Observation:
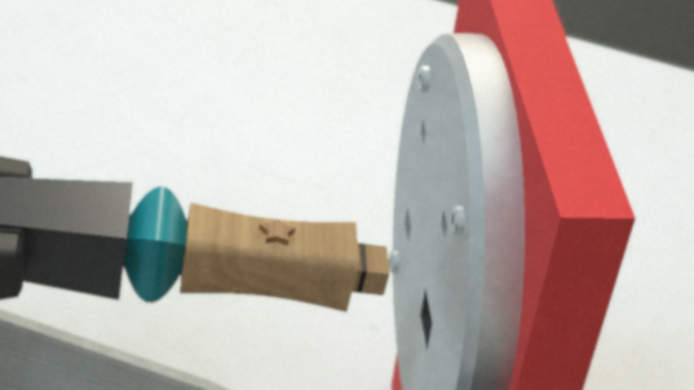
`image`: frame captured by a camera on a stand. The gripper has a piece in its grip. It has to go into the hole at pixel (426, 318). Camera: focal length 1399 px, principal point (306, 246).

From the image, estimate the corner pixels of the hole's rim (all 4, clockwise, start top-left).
(425, 289), (432, 323), (427, 348), (420, 314)
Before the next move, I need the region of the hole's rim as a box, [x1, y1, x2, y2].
[420, 289, 432, 348]
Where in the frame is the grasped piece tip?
(385, 270)
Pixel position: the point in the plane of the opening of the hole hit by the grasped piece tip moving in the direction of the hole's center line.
(428, 271)
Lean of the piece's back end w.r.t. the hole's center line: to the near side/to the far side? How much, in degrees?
1° to the near side
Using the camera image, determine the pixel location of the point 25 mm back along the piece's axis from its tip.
(243, 254)
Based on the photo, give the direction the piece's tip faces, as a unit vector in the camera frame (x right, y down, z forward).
[0.99, 0.12, 0.12]
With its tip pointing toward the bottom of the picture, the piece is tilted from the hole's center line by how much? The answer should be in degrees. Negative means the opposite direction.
+6
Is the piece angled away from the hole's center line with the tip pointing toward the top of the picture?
No
